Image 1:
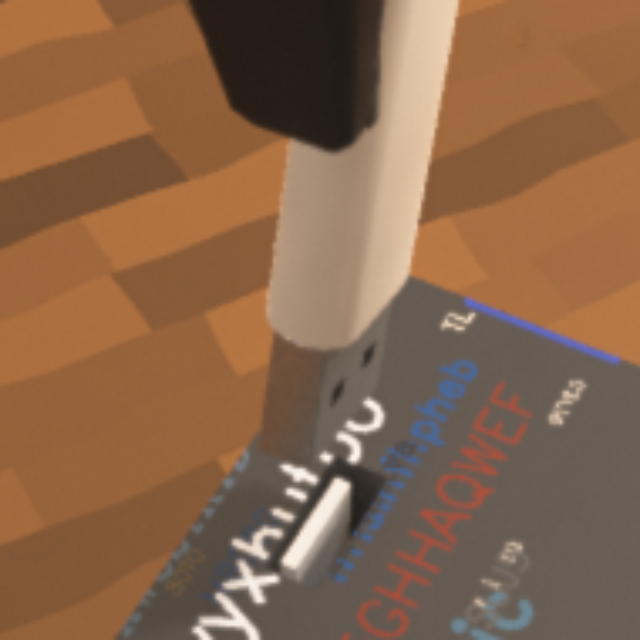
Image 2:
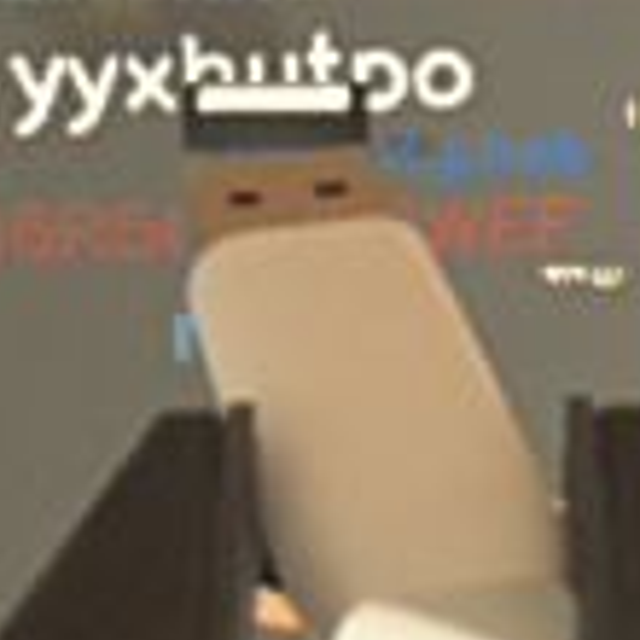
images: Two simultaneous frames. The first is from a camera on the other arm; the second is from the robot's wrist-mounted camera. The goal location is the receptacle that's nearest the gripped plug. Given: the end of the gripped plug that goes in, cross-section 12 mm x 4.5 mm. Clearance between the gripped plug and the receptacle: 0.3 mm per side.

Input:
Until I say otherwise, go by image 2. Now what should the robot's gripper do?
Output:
Swing the gripped plug's rear end 13° left, pivoting on its tip. Shift the gripped plug 1.1 mm away from the camera. Then slide it straight in.
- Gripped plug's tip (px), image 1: (317, 418)
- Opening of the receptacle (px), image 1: (326, 521)
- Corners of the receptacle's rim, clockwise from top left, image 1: (334, 454), (389, 478), (317, 590), (261, 565)
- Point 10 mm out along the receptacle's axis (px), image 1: (327, 446)
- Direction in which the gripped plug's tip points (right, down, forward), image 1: [-0.11, 0.78, 0.62]
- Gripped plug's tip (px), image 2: (271, 185)
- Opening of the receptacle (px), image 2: (274, 116)
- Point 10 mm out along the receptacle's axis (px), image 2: (268, 184)
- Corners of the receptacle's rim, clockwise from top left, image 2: (176, 82), (369, 79), (370, 150), (181, 152)
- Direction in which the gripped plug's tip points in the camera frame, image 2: [-0.22, -0.51, 0.83]
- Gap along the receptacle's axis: 12.4 mm
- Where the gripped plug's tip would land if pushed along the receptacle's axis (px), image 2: (278, 101)
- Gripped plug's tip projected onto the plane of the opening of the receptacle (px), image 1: (316, 513)
